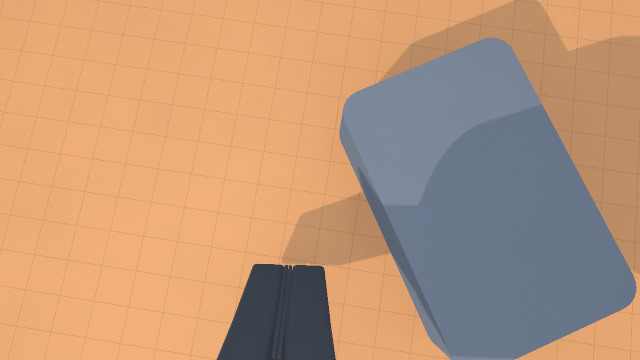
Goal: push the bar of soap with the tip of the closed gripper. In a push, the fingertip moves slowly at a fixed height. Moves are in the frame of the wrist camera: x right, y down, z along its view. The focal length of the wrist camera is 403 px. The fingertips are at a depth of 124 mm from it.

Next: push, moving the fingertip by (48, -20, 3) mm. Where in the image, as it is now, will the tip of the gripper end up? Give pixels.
(441, 212)

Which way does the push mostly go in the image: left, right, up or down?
right

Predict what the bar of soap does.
It slides along with almost no turn.

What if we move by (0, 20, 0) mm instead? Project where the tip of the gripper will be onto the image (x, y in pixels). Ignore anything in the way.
(288, 344)

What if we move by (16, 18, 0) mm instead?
(342, 337)
